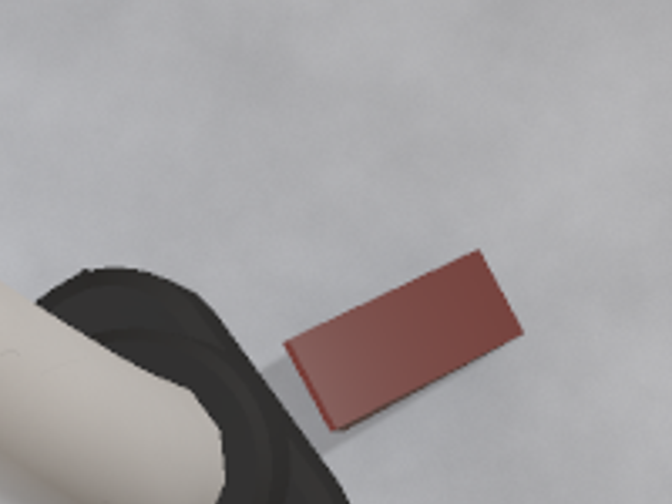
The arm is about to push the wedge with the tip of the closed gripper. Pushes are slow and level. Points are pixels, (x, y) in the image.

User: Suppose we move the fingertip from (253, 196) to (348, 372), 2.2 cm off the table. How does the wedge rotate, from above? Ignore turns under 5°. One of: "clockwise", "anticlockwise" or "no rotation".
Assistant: anticlockwise
